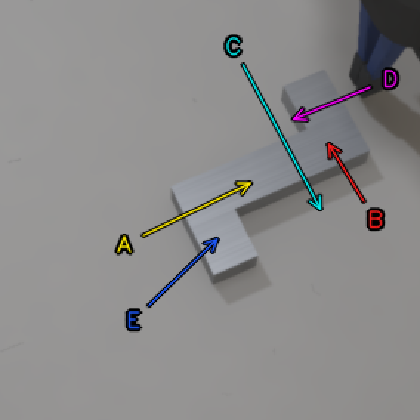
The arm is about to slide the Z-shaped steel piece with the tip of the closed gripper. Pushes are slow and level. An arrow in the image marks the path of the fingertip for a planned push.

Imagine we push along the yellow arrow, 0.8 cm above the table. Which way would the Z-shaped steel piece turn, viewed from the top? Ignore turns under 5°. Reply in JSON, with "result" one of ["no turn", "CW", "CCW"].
{"result": "no turn"}

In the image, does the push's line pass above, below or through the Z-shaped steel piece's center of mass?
Through it

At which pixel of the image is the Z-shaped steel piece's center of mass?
(270, 174)

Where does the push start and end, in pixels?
From (143, 235) to (250, 183)
